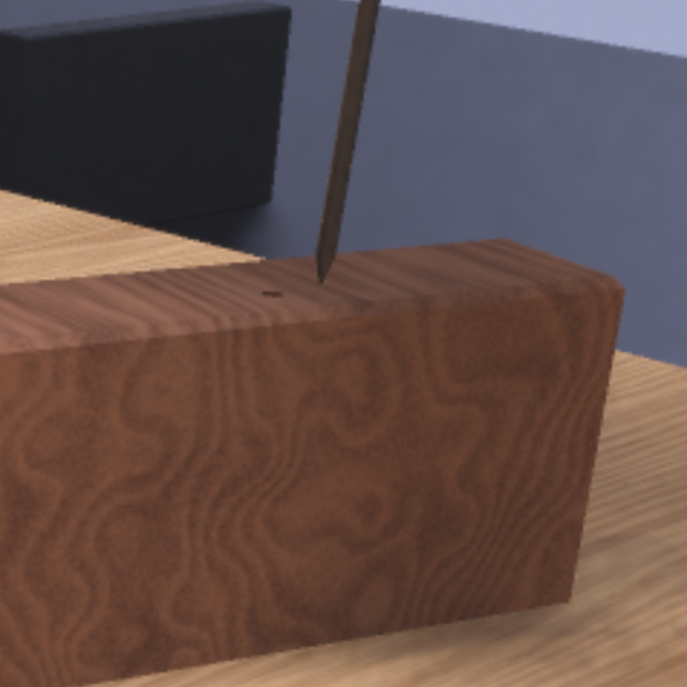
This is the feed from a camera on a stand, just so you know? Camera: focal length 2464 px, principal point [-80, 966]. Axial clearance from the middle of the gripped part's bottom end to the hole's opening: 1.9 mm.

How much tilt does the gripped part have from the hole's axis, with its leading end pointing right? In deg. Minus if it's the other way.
-3
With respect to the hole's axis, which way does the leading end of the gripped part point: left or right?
Left
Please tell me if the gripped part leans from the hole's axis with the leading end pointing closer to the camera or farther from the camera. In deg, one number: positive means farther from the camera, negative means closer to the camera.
4
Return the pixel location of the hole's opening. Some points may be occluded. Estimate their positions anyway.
[273, 294]
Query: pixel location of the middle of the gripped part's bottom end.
[320, 284]
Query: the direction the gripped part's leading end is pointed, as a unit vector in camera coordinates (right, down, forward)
[-0.08, 0.83, 0.55]
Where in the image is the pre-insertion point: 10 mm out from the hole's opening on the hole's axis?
[282, 204]
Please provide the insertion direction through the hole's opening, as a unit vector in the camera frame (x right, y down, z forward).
[-0.04, 0.87, 0.49]
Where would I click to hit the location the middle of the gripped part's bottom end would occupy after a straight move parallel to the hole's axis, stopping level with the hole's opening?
[318, 301]
